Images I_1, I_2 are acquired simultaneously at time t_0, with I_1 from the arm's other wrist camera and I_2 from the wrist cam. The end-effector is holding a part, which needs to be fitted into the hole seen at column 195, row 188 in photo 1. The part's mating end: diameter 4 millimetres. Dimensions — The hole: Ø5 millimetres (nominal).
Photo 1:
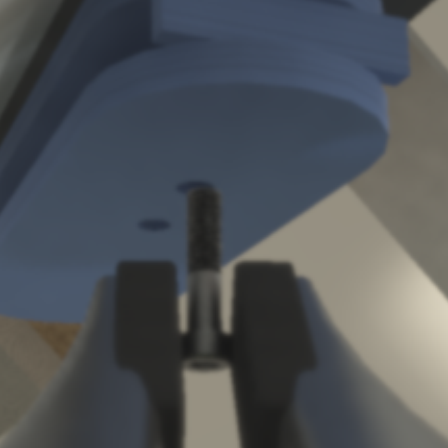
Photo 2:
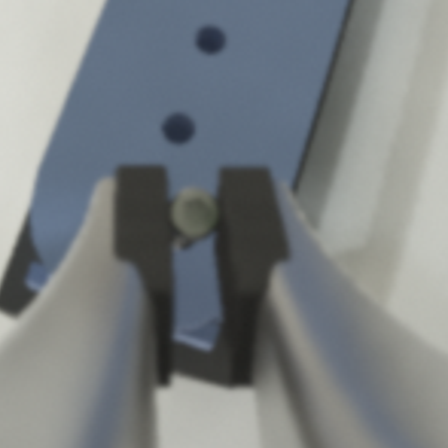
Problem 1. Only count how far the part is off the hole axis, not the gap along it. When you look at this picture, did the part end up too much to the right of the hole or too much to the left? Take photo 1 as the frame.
right
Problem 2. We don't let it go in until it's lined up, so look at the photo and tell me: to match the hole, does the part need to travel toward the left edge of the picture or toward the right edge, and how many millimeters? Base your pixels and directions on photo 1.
Toward the left edge, 1 mm
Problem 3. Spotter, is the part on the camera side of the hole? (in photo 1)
Yes
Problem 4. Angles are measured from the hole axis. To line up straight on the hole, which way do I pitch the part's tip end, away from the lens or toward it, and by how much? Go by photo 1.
Toward the lens, 5°
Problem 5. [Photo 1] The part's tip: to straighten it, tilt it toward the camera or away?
Toward, by 5°.
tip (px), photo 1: (204, 193)
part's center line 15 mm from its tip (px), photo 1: (204, 320)
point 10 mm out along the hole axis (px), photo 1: (195, 261)
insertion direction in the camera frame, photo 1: [0.00, -0.97, 0.25]
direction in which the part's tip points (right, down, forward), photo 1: [0.01, -0.95, 0.32]
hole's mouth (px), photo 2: (178, 128)
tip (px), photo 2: (182, 236)
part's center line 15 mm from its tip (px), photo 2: (191, 219)
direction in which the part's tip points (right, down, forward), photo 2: [-0.04, 0.16, 0.99]
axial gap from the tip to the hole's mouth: 8 mm
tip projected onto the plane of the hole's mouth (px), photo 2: (179, 247)
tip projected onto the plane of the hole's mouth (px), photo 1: (203, 130)
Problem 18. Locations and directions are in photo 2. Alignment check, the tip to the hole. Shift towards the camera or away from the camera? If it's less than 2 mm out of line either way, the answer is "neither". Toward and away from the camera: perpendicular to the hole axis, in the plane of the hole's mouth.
away
